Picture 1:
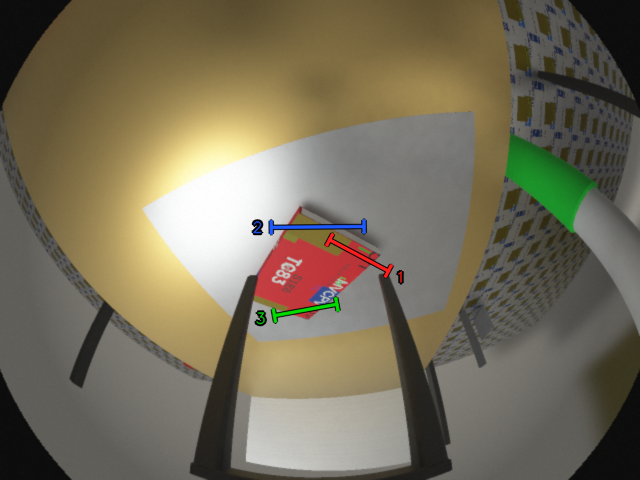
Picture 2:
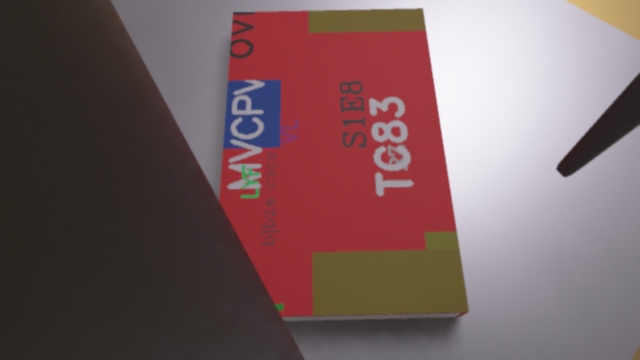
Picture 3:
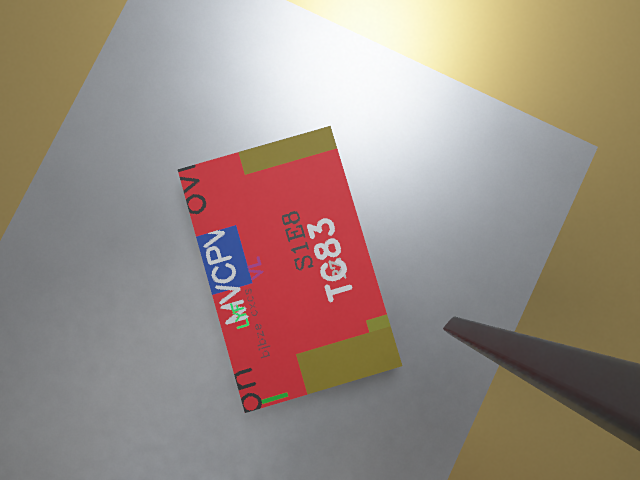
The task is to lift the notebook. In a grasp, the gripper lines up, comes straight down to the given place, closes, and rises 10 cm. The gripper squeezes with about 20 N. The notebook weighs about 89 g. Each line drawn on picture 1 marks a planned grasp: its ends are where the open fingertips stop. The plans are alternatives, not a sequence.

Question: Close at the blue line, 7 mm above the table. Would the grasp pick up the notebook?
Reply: No.

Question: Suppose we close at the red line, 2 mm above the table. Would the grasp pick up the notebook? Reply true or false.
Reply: false

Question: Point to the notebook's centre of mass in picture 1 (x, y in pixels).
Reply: [304, 276]
